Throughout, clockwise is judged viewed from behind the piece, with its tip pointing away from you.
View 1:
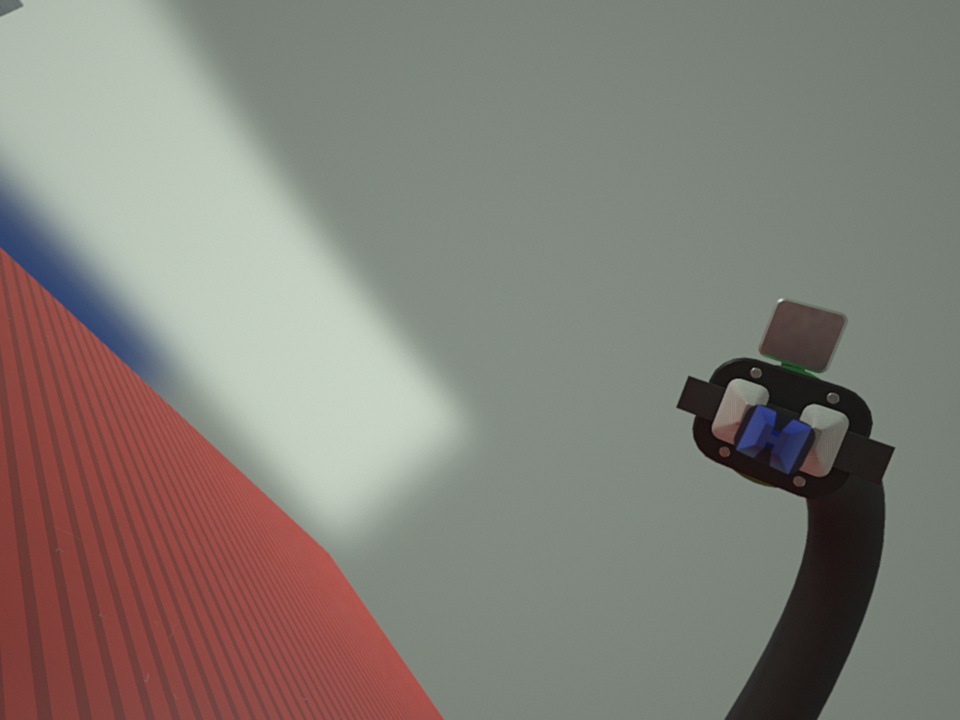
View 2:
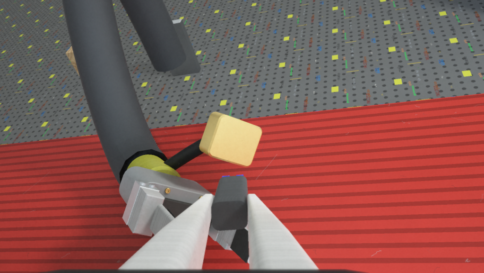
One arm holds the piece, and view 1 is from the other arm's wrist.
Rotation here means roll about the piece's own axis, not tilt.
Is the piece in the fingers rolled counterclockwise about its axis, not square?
Yes
